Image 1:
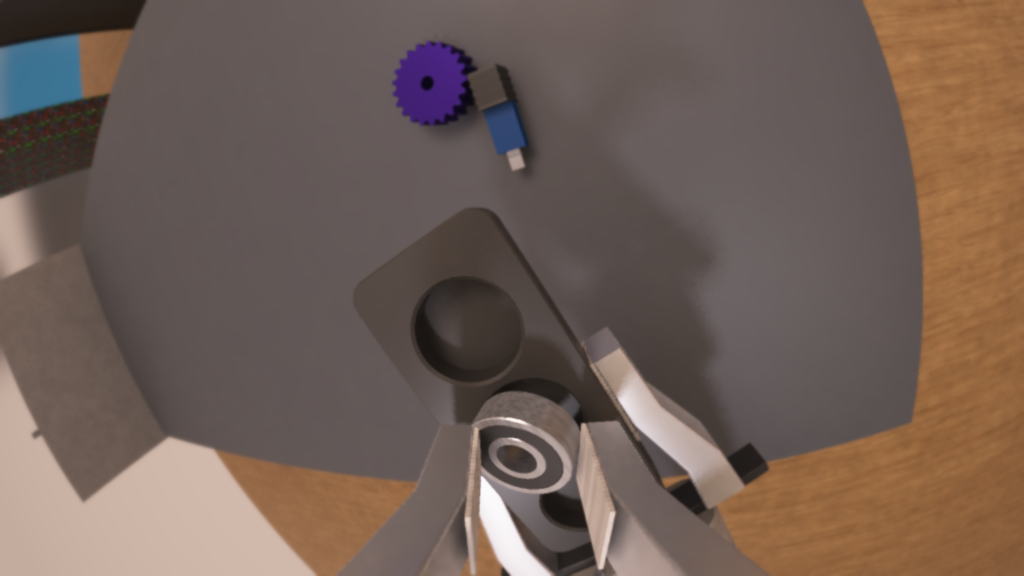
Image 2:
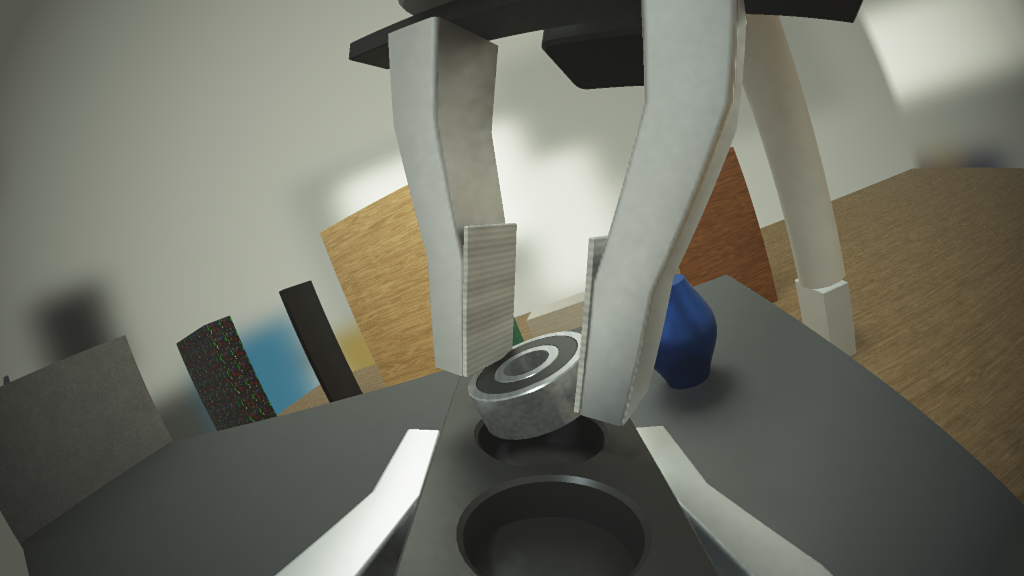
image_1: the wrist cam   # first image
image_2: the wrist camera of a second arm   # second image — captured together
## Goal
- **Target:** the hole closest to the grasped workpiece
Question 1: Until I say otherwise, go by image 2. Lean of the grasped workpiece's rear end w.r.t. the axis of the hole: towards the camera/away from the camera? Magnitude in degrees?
towards, 5°
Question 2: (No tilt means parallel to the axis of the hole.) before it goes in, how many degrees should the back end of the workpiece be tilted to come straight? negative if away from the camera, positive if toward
-5°
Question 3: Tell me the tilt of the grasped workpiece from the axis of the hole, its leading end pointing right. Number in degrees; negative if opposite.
23
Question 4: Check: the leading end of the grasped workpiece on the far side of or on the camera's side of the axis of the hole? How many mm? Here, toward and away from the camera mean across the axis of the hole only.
far side, 2.6 mm
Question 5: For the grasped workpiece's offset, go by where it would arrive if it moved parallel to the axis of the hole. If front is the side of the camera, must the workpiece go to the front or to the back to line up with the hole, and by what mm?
To the front, 2.6 mm.
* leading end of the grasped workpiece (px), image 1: x=529, y=432
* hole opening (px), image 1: x=533, y=426
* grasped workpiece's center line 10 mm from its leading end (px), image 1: x=517, y=458
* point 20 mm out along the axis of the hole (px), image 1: x=533, y=466
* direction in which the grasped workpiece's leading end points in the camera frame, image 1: [0.34, -0.43, 0.84]
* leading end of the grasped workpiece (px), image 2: x=543, y=399
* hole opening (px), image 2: x=541, y=431
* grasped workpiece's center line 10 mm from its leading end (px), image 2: x=526, y=364
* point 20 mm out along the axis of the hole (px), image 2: x=543, y=351
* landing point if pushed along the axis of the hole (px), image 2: x=542, y=426
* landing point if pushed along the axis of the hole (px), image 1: x=529, y=419
